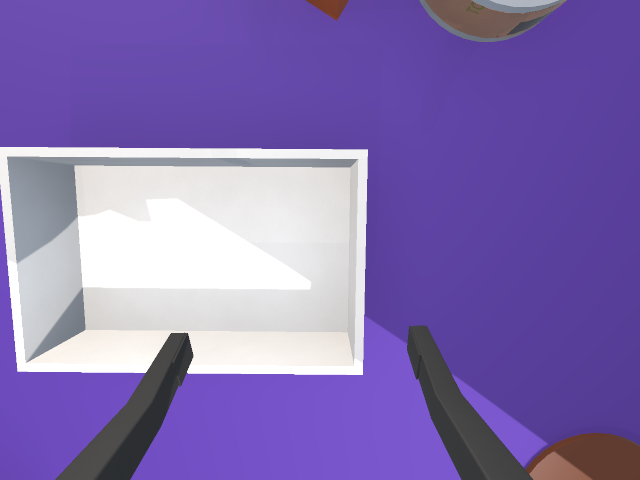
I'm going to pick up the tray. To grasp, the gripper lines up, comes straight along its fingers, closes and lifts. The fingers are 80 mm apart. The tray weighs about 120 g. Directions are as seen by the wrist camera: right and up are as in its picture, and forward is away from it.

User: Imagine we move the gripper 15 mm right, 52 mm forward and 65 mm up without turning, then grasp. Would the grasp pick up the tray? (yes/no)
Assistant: yes

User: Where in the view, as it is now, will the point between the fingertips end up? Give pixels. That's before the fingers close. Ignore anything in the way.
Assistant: (334, 185)

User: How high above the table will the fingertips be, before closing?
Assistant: 15 mm

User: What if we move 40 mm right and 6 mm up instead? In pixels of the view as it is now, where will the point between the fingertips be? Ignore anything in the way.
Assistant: (406, 324)

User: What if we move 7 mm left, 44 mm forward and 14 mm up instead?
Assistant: (290, 286)

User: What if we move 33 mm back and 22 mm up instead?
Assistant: (292, 294)

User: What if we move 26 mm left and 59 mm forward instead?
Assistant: (256, 310)
